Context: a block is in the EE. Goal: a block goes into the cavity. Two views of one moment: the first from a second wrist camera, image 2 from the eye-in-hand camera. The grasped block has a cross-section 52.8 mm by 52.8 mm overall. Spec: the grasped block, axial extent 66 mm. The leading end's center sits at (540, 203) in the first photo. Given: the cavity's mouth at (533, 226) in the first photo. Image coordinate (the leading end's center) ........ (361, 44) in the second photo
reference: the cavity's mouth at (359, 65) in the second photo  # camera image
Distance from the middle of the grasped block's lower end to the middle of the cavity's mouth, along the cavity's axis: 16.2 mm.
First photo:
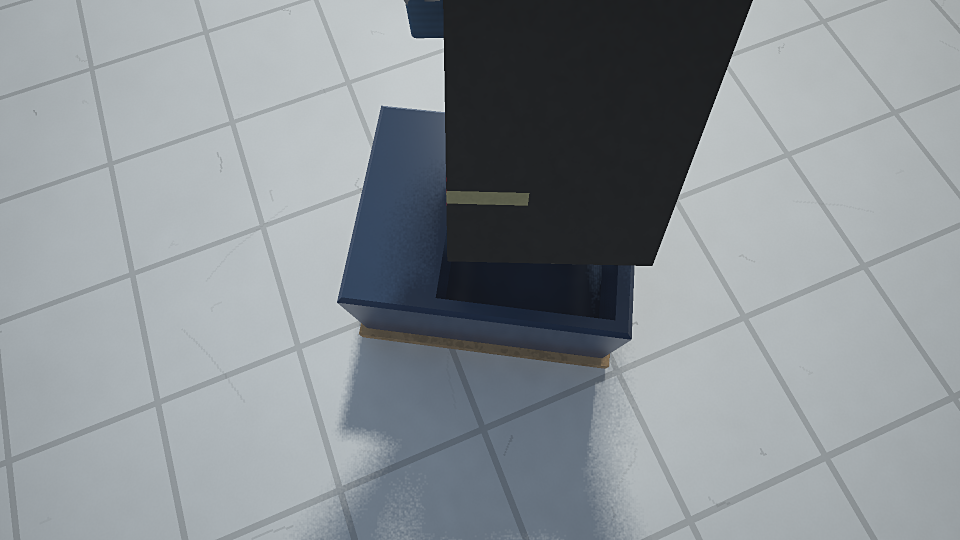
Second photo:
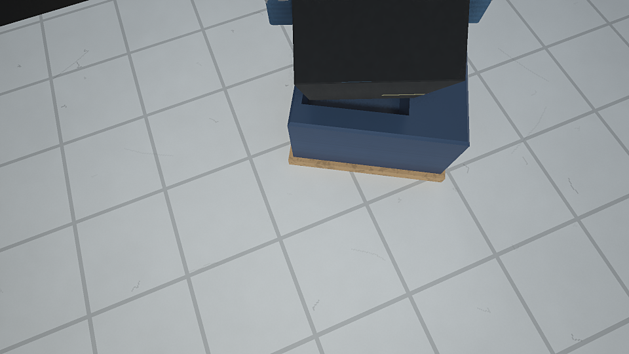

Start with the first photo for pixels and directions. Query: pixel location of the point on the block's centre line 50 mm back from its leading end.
(567, 23)
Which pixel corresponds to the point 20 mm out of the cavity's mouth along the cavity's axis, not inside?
(539, 199)
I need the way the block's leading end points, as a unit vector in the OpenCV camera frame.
[-0.03, 0.72, 0.69]
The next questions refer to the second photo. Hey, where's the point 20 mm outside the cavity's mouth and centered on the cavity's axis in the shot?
(364, 38)
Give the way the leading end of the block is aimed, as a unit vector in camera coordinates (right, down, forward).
[0.06, -0.16, 0.99]
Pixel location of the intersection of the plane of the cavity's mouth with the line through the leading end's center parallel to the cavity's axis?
(357, 65)
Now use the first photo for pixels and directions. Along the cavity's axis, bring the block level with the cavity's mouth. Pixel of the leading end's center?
(535, 224)
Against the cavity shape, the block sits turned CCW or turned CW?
CCW
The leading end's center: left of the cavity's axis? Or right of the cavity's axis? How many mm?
Right, 0.7 mm
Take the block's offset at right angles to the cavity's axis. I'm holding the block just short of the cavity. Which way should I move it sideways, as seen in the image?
Left.
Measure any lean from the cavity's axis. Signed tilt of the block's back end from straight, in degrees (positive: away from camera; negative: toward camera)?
+28°
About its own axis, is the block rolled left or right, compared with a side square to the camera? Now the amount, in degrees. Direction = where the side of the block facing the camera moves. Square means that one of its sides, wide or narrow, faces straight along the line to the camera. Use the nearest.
Right, 10°
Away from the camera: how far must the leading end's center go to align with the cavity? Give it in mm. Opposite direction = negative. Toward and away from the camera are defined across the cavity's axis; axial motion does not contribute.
-0.6
